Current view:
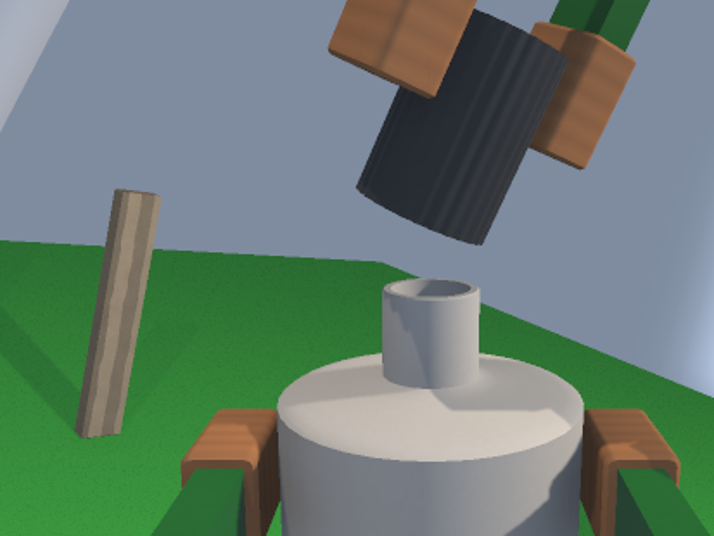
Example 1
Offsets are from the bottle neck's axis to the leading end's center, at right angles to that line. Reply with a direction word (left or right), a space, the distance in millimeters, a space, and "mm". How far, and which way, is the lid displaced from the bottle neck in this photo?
left 1.4 mm
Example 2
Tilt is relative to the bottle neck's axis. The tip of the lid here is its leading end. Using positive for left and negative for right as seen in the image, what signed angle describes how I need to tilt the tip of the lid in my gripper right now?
-24°
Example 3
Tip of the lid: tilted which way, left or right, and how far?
24° to the left
